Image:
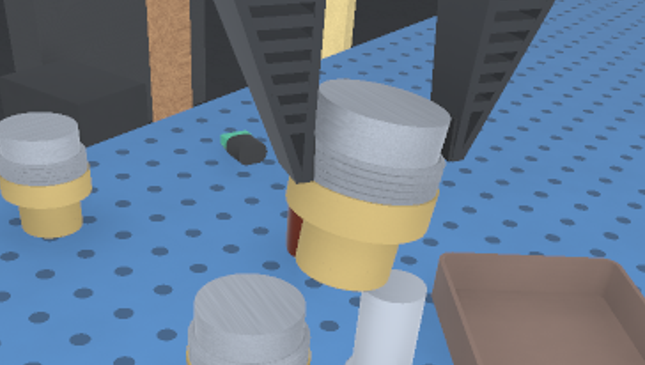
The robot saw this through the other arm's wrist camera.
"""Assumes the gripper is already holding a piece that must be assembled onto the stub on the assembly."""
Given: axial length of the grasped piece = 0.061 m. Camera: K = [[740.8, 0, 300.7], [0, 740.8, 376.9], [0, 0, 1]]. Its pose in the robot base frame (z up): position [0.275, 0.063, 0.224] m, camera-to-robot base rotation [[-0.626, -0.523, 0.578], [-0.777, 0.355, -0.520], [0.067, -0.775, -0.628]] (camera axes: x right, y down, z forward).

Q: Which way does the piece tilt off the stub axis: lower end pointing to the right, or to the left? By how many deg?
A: left, 7 deg
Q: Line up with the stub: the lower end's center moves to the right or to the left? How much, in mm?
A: right, 20.5 mm
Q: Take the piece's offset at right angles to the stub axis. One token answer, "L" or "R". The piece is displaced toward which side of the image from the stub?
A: L
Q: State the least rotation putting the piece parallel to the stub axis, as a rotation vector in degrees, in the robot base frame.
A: [-8, 3, 0]
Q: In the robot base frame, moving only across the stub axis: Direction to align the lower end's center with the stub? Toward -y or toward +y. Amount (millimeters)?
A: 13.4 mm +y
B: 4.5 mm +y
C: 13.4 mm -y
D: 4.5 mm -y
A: C
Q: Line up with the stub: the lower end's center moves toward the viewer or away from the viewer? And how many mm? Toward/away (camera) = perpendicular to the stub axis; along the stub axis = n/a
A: toward, 0.7 mm
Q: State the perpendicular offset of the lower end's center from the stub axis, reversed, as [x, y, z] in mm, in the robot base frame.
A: [-15.5, -13.4, 0.0]
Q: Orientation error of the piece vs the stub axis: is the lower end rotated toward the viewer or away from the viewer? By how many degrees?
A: toward, 4 deg
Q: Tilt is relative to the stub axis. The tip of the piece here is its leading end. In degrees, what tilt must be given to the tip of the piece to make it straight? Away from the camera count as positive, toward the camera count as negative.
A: +4°
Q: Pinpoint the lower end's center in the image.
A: [342, 266]
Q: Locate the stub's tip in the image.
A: [394, 285]
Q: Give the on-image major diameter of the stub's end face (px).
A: 64 px
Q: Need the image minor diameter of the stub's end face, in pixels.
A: 33 px
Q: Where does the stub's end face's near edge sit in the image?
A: [393, 302]
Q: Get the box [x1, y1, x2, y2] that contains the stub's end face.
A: [363, 269, 426, 303]
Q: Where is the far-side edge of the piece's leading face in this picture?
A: [346, 246]
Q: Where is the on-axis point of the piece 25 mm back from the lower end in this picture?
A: [358, 204]
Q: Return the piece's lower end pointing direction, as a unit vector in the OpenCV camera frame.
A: [-0.20, 0.79, 0.58]
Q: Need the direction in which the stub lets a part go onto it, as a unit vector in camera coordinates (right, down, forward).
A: [-0.07, 0.78, 0.63]
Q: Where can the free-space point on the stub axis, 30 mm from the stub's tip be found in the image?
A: [407, 212]
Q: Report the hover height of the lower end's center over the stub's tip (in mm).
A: 4.7 mm
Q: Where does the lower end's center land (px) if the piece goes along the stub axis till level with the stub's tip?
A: [340, 277]
